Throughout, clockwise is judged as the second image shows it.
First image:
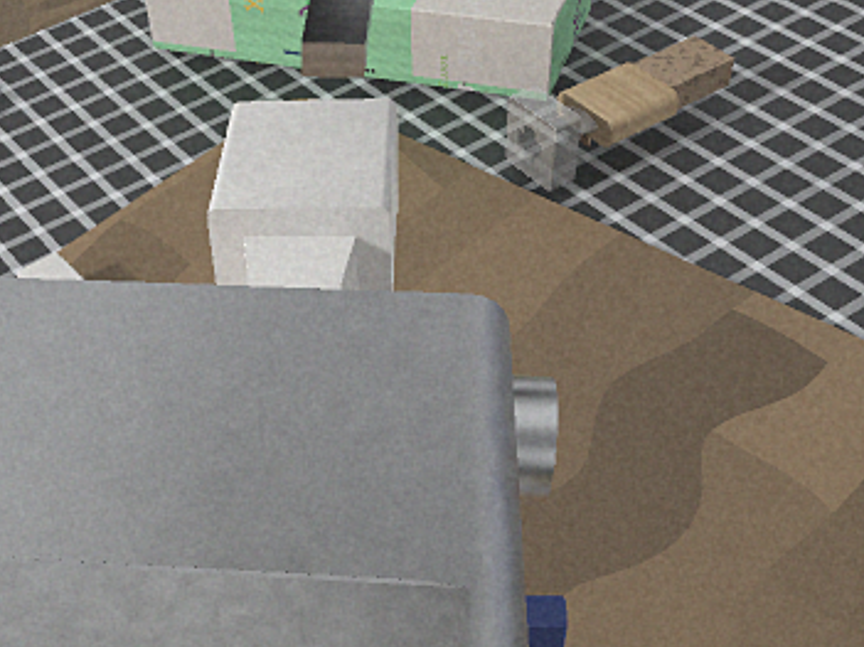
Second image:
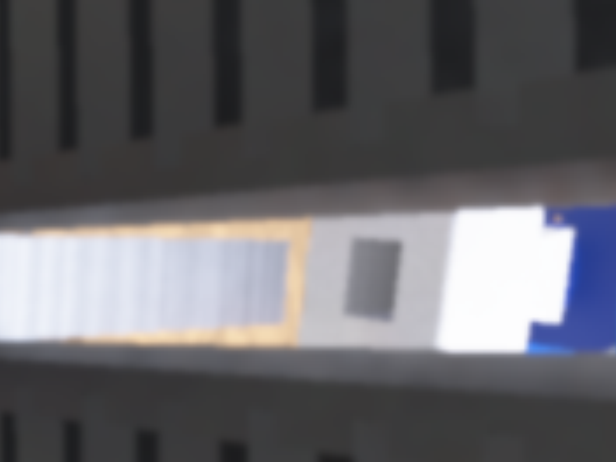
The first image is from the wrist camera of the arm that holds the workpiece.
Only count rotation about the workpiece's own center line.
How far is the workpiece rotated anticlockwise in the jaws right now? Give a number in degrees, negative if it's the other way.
-3
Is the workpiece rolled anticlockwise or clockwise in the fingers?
clockwise
